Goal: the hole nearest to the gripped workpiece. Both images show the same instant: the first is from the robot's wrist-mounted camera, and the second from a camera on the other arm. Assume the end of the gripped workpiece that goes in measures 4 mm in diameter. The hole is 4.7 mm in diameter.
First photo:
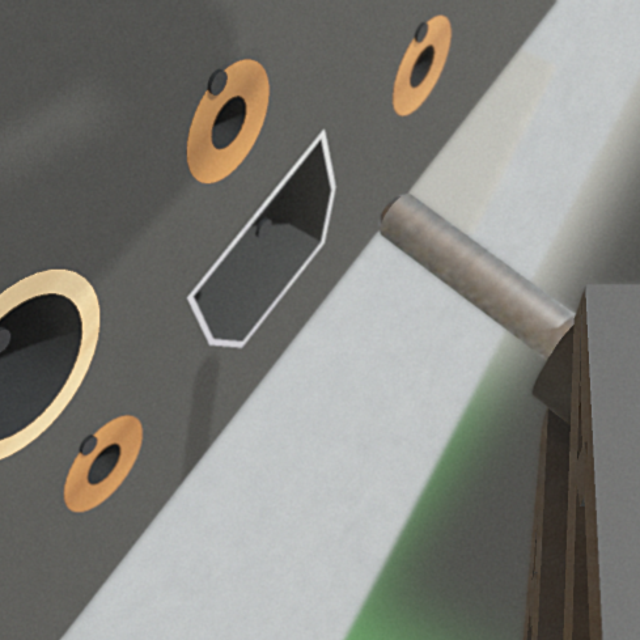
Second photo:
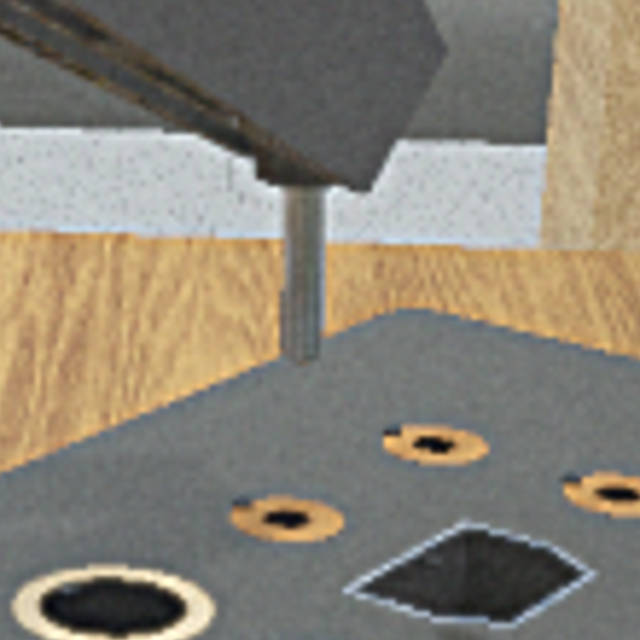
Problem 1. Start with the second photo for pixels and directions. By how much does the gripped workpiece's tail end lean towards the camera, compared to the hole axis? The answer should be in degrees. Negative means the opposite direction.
7
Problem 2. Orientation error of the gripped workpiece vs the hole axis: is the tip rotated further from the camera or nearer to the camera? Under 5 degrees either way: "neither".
further
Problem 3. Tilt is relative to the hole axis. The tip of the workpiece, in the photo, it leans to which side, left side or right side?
right
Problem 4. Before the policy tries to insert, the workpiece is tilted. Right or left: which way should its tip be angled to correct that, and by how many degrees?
Left, 2 degrees
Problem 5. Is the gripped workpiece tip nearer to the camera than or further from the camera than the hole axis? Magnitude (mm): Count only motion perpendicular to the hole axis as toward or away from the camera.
nearer, 0.1 mm
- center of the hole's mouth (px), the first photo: (228,122)
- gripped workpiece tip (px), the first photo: (390,211)
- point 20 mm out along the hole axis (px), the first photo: (430,232)
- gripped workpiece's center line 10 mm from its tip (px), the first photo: (489,283)
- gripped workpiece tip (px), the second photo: (301,356)
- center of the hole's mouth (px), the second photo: (287,519)
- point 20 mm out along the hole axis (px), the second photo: (298,315)
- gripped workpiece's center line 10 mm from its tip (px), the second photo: (303,254)
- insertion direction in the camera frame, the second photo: [-0.03, 0.91, 0.41]
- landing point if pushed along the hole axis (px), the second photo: (292,520)
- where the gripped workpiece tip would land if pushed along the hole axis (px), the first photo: (231,124)
